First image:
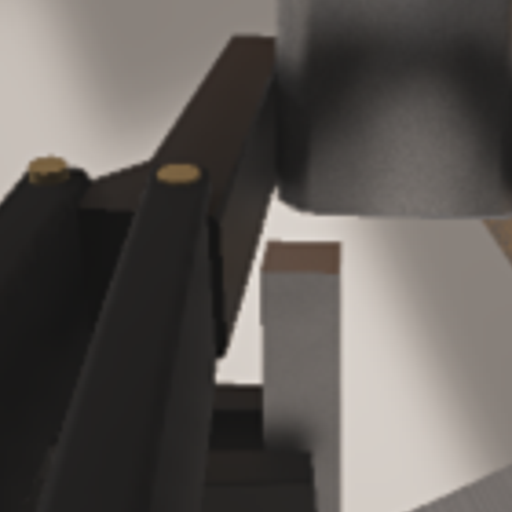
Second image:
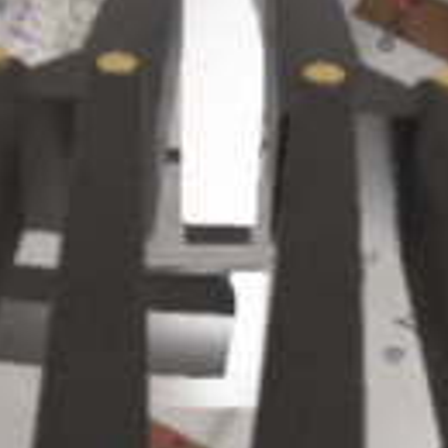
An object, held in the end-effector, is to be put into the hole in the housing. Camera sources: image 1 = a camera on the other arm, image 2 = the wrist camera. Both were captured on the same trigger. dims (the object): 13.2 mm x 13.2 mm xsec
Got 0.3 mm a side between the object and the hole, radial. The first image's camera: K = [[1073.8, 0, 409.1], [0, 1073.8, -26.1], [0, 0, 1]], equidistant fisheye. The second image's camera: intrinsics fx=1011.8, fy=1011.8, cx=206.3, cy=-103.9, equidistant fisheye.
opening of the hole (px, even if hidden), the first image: [379, 175]
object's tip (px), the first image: [302, 256]
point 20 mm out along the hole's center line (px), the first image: [377, 285]
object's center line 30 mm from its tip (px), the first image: [303, 406]
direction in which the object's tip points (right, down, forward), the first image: [0.03, -0.99, -0.15]
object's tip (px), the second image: [218, 201]
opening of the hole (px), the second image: [217, 223]
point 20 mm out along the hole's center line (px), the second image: [219, 144]
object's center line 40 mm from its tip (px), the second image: [224, 13]
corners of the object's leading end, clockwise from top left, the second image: [186, 181], [253, 183], [253, 223], [182, 221]
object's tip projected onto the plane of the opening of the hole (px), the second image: [216, 261]
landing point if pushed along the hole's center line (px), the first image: [301, 173]
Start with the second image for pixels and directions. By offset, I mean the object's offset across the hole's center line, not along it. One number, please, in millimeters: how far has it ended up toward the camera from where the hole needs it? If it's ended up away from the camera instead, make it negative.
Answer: +12.7 mm
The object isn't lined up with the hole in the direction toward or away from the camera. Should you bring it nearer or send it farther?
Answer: Farther
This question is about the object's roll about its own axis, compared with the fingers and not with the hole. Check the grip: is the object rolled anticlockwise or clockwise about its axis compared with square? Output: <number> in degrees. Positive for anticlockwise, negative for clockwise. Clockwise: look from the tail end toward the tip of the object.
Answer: 0
